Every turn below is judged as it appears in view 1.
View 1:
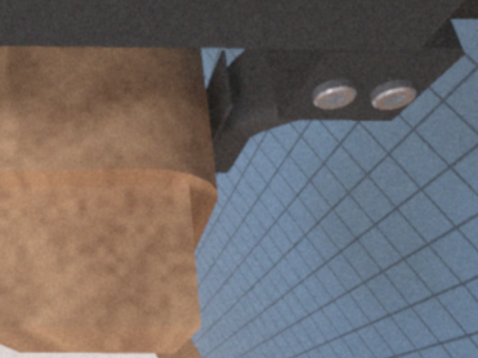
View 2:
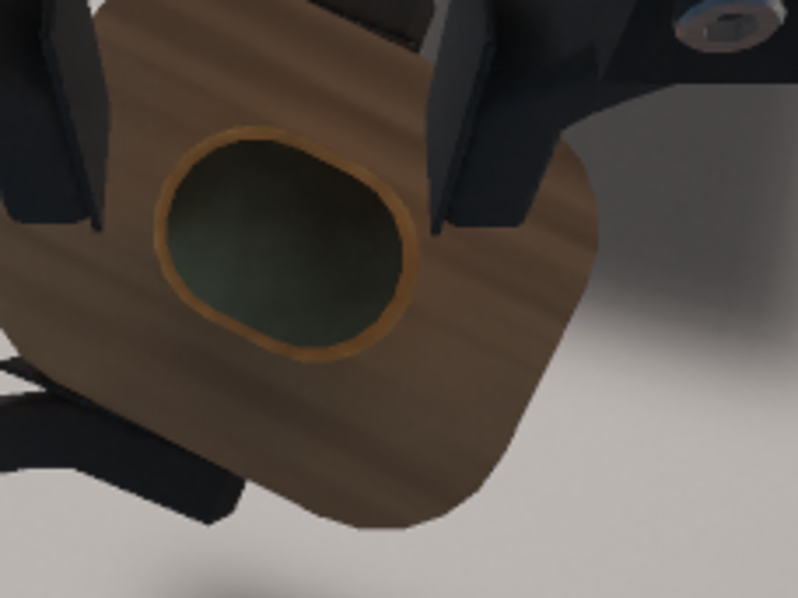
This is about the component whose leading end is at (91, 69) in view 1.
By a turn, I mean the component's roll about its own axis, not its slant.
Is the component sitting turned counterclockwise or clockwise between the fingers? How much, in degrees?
4 degrees counterclockwise

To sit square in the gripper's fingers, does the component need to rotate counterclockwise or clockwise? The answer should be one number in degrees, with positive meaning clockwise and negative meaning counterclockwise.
4

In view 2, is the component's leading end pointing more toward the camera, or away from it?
toward
